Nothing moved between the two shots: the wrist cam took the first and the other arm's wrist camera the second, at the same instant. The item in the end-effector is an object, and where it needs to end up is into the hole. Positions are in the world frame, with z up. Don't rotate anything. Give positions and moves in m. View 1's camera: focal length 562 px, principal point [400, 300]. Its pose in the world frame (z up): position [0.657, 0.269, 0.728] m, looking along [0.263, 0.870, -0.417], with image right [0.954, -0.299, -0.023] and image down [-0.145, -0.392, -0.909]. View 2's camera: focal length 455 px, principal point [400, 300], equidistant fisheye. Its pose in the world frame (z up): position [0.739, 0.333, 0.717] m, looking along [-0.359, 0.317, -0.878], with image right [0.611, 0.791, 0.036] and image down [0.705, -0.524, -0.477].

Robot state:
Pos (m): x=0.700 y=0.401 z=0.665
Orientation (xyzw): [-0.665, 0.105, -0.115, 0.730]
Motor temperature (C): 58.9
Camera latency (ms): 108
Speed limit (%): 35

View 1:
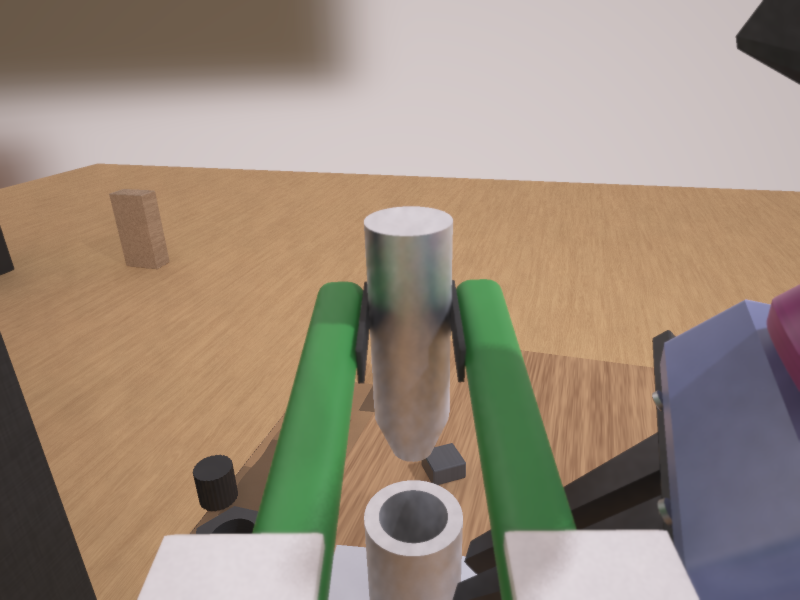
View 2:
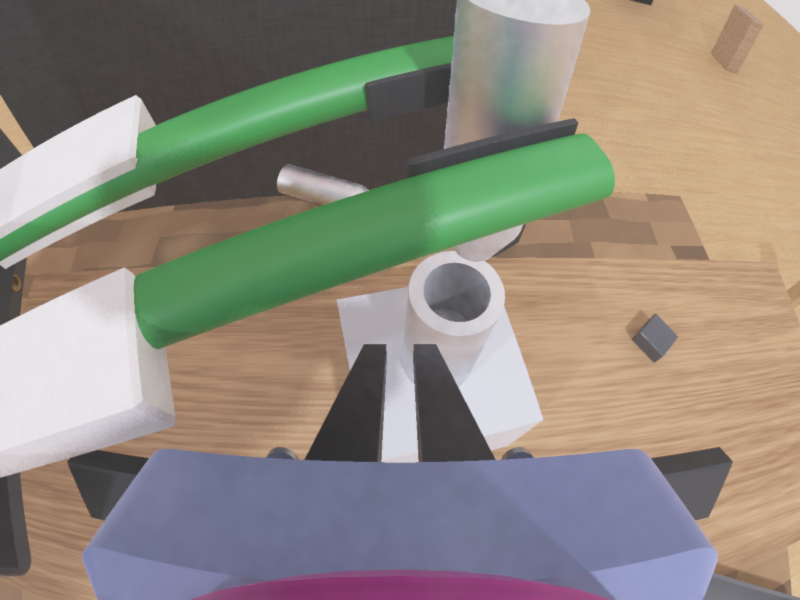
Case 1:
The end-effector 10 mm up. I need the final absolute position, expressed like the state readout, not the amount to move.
x=0.700 y=0.401 z=0.675

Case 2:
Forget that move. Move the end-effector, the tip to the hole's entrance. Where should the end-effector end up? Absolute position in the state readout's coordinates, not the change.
x=0.700 y=0.400 z=0.639
